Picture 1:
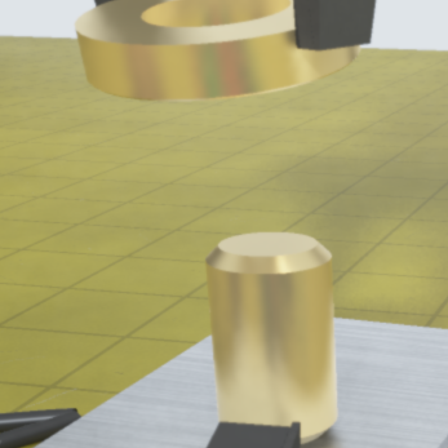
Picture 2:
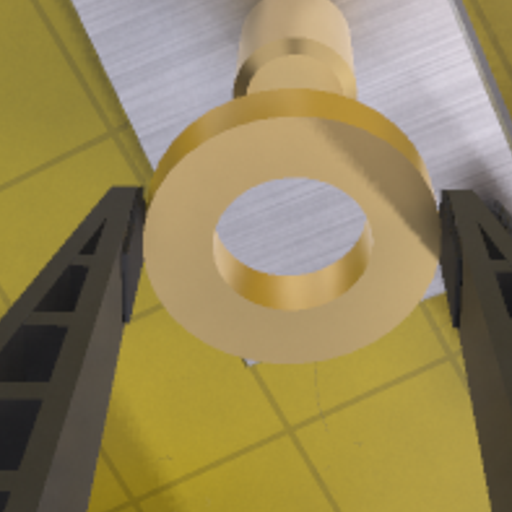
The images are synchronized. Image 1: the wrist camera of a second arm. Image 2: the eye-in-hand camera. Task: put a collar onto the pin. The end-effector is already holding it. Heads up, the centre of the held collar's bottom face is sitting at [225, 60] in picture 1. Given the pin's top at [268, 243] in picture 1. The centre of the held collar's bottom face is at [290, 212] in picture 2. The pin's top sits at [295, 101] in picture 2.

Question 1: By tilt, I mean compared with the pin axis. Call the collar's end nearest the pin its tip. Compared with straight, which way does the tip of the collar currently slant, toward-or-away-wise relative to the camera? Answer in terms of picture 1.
Away from the camera

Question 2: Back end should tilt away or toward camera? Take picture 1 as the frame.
away

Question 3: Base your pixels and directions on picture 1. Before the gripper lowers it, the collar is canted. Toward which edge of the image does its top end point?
Left

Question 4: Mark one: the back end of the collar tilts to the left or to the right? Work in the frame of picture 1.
left

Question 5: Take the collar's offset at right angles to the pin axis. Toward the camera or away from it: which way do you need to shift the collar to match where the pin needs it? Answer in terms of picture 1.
Away

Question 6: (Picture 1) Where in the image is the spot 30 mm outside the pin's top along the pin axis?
[255, 30]

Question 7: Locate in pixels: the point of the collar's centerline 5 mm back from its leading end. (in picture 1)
[219, 23]

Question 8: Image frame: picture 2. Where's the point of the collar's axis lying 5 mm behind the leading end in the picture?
[292, 236]

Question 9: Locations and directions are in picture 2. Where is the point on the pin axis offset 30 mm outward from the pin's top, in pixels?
[294, 188]

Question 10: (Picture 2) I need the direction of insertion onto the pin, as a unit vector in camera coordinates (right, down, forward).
[0.02, -0.23, 0.97]

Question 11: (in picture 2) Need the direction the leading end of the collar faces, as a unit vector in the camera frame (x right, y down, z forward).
[-0.03, -0.39, 0.92]

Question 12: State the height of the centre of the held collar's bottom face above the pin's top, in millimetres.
26.3

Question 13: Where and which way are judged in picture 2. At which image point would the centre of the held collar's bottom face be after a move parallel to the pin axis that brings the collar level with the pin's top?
[291, 134]

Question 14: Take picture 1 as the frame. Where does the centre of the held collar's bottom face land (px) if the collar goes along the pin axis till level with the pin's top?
[238, 249]

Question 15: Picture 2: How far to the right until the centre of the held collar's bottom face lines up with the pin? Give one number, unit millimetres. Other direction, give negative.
0.6
